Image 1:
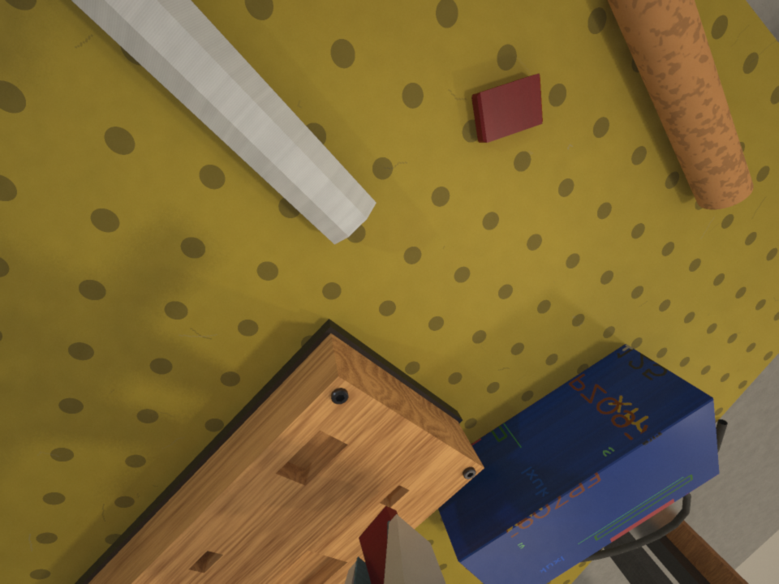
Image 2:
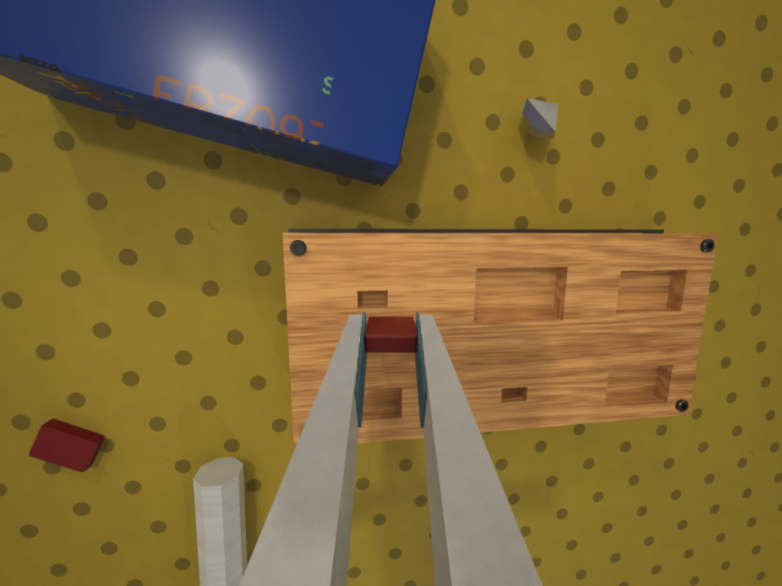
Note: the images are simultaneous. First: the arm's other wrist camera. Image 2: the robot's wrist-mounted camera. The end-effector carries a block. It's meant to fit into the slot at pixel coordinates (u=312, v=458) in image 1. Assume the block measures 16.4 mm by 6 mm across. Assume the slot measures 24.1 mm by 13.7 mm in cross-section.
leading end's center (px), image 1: [376, 521]
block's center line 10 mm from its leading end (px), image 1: [385, 546]
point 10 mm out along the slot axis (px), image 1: [313, 483]
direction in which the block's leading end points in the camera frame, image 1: [-0.34, -0.29, 0.89]
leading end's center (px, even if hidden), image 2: [391, 323]
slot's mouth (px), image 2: [373, 405]
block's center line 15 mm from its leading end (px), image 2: [391, 335]
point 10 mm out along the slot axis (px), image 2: [376, 417]
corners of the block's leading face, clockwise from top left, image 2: [371, 318], [410, 318], [410, 329], [371, 329]
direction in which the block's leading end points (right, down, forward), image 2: [0.00, -0.17, 0.99]
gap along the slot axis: 9 mm
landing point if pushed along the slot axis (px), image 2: [387, 317]
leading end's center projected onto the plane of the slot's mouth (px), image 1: [372, 499]
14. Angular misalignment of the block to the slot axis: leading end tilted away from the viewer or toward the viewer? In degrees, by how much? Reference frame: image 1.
away, 5°
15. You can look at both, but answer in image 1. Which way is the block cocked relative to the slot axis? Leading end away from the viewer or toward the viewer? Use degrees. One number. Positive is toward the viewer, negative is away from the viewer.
-5
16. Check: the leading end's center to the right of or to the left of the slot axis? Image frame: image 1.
right
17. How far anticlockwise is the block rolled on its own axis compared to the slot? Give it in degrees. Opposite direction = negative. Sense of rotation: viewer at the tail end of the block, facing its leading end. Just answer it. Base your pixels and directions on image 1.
0
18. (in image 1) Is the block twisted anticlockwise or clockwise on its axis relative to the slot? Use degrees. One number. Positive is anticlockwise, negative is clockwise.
0
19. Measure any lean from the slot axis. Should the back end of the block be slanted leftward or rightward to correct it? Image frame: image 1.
It should be slanted leftward.
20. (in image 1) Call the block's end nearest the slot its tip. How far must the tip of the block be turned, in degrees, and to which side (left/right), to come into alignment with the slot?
6 degrees, right
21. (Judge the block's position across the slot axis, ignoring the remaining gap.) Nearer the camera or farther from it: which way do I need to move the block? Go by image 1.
Nearer the camera.
